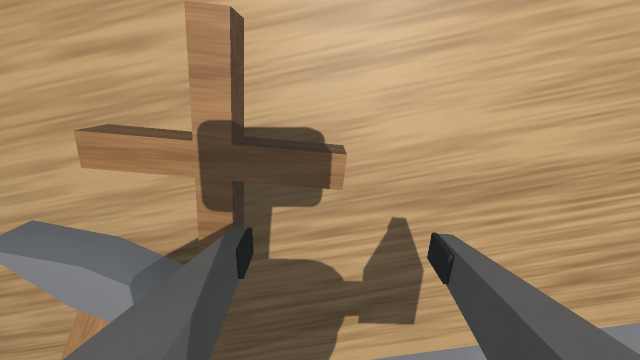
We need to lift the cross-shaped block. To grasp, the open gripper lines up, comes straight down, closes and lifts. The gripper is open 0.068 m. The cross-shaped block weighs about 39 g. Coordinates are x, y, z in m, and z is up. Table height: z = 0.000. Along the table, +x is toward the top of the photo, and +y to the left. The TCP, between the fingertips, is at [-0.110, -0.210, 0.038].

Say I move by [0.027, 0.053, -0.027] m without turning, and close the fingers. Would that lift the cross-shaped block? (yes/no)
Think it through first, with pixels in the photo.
Open fingertips: [142, 155] and [295, 159]
Their height above the table: 0.011 m
Way in: a finger hits the cross-shaped block at [297, 151].
Answer: no
